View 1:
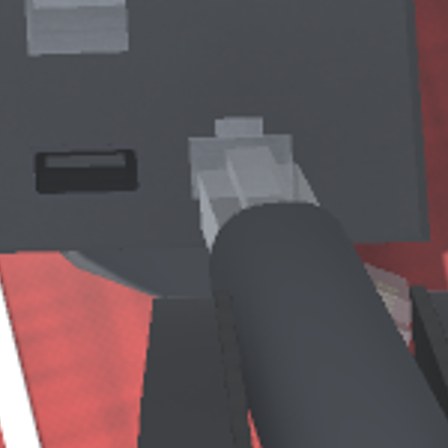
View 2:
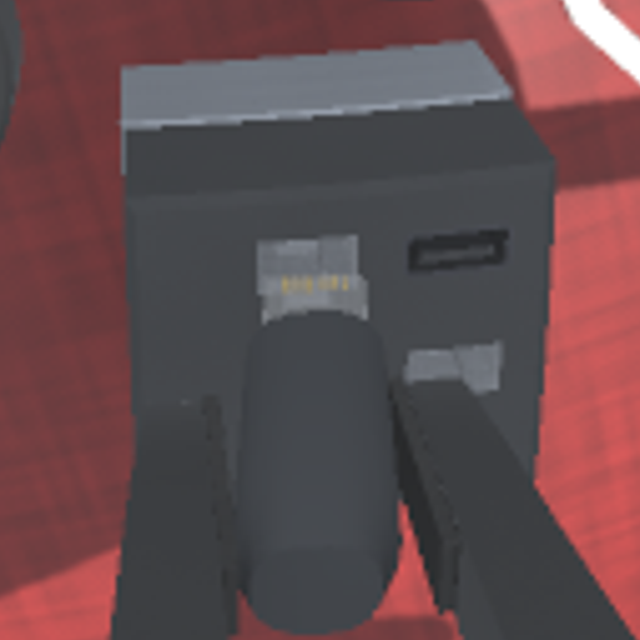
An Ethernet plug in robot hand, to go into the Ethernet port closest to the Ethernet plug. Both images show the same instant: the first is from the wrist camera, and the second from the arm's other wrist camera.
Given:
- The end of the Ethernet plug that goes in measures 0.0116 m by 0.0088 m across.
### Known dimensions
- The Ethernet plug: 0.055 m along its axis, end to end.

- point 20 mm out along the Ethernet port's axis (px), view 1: (261, 259)
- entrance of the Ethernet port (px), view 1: (241, 166)
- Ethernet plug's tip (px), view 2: (314, 299)
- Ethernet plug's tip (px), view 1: (249, 194)
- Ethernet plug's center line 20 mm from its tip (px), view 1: (292, 295)
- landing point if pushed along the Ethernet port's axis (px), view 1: (241, 161)
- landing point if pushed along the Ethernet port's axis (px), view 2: (307, 270)
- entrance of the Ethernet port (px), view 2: (307, 265)
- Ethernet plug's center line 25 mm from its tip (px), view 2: (315, 409)
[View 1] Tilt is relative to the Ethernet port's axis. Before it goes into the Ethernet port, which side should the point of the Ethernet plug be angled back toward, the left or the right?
It should be angled back toward the right.
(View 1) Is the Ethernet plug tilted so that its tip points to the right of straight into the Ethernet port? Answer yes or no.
no
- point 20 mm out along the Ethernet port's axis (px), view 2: (327, 343)
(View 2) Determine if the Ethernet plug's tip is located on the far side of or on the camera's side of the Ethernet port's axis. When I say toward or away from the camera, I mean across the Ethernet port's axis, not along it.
far side
